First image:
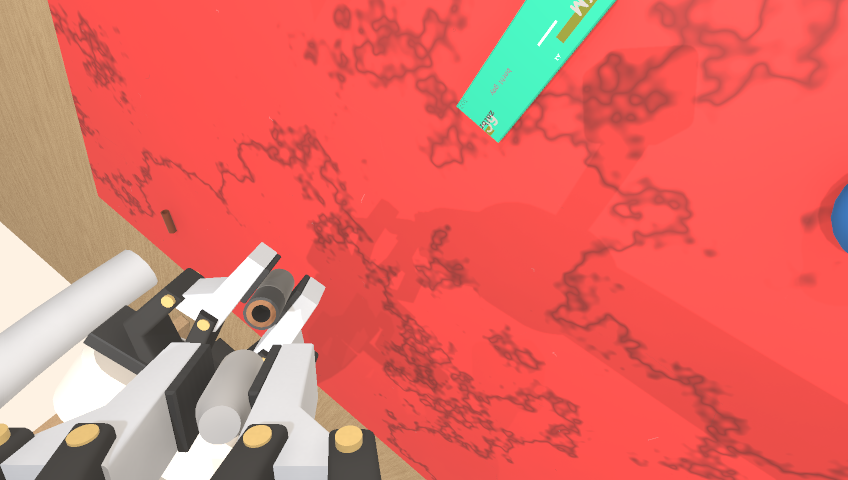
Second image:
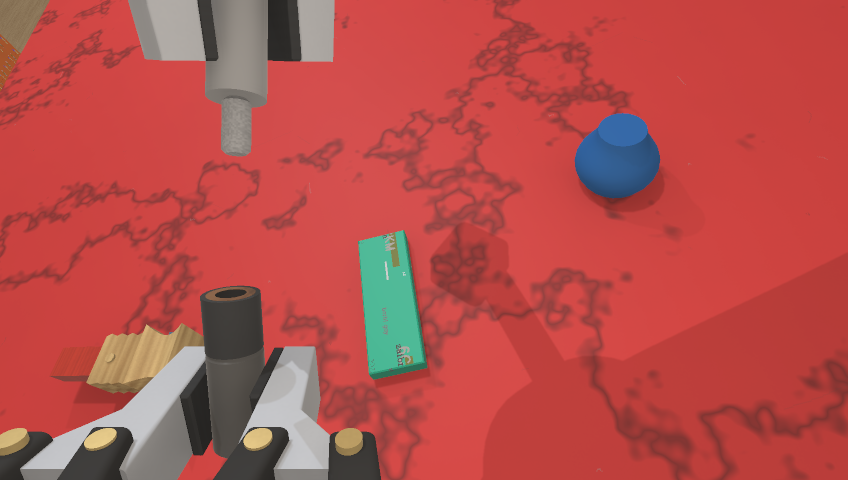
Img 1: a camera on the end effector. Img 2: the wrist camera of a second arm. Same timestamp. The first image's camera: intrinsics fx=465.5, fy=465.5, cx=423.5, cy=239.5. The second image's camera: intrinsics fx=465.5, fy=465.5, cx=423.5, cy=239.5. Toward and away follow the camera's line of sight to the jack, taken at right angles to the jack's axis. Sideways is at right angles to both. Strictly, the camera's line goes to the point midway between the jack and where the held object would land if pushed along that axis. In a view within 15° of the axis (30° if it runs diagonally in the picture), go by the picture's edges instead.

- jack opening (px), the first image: (261, 313)
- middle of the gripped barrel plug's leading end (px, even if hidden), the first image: (247, 359)
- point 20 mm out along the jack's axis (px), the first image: (246, 339)
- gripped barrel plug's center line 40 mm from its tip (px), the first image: (223, 417)
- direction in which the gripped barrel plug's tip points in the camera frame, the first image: [-0.25, -0.03, 0.97]
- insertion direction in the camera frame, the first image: [-0.12, -0.22, 0.97]
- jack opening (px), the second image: (230, 293)
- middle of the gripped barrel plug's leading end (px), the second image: (236, 154)
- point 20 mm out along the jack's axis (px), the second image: (223, 197)
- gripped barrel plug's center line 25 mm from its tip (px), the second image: (237, 28)
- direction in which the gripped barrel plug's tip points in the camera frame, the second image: [0.00, 1.00, -0.03]
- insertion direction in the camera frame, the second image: [-0.01, 0.98, 0.19]
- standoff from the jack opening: 28.6 mm
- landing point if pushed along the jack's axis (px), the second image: (245, 294)
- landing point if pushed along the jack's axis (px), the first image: (268, 319)
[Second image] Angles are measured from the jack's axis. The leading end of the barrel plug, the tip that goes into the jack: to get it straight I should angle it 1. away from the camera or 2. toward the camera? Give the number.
1
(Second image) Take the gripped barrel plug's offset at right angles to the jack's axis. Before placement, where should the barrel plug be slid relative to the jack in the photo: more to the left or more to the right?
It should be slid more to the left.
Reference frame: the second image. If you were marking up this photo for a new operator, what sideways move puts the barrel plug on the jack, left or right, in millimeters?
Left, 2.8 mm
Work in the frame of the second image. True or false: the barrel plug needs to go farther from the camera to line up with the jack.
True
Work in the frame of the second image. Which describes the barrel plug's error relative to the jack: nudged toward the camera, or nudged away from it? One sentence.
It's nudged toward the camera.
